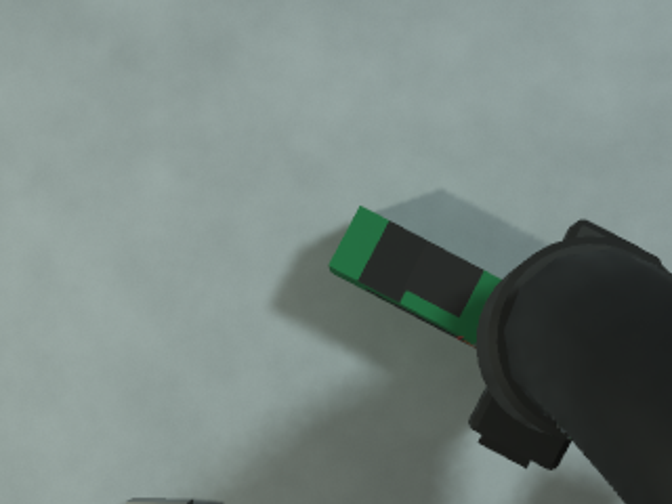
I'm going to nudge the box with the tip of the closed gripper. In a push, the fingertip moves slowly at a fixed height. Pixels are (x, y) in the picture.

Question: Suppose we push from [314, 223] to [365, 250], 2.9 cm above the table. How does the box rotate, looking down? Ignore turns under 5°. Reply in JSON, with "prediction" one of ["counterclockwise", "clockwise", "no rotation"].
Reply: {"prediction": "no rotation"}
